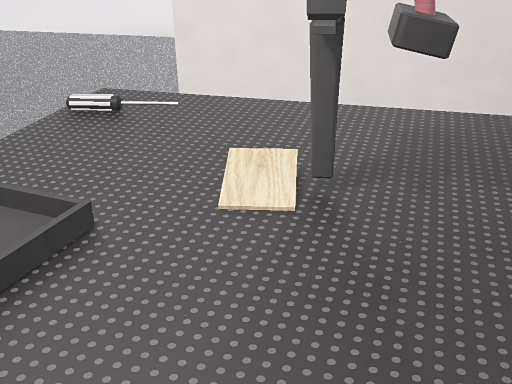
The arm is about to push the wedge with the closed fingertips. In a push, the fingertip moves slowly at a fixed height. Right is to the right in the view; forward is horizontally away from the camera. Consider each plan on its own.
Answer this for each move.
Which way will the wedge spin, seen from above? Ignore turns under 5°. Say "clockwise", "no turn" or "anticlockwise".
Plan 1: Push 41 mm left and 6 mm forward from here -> no turn
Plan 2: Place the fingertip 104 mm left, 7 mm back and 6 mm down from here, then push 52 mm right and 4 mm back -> anticlockwise
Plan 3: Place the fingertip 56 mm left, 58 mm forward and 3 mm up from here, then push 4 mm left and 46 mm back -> anticlockwise
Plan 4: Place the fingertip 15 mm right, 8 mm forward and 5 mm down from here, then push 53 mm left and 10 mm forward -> anticlockwise
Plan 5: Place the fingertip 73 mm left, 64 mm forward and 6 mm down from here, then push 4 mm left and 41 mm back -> anticlockwise
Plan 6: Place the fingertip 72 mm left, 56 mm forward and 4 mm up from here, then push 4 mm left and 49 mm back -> anticlockwise
